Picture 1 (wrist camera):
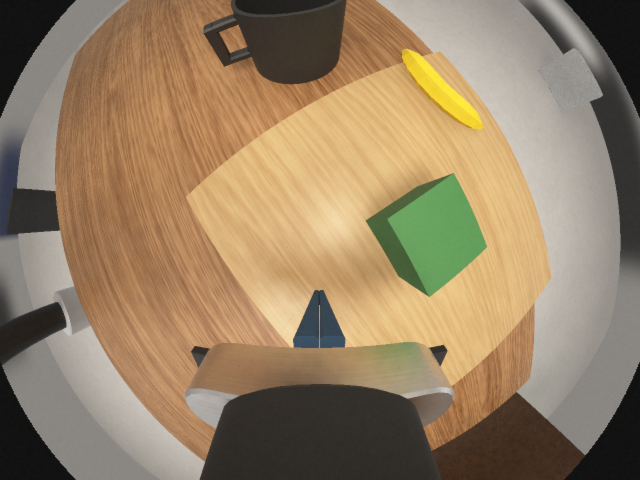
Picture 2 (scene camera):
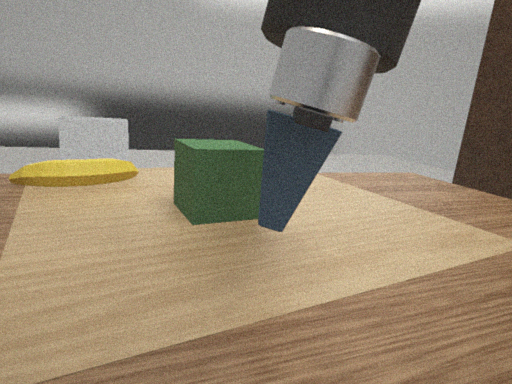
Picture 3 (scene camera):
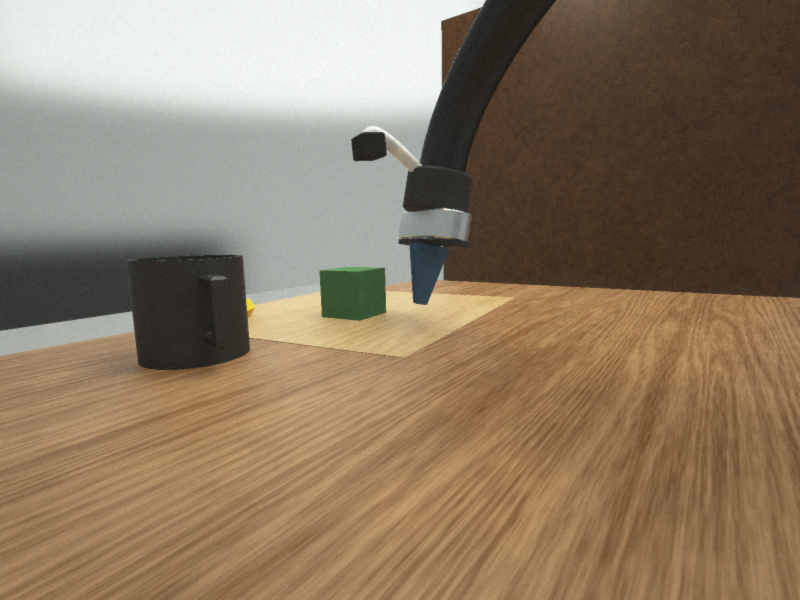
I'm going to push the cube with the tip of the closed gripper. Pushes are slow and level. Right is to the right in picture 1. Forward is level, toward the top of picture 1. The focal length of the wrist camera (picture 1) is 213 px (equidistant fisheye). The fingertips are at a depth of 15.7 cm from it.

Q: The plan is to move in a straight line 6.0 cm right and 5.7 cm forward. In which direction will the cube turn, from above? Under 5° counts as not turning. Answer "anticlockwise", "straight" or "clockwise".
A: clockwise

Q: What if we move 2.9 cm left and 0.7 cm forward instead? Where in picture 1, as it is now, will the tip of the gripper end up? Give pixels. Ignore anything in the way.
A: [281, 289]

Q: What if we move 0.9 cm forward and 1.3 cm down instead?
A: [319, 281]

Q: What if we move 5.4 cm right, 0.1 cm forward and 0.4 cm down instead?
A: [385, 293]

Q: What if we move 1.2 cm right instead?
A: [334, 298]
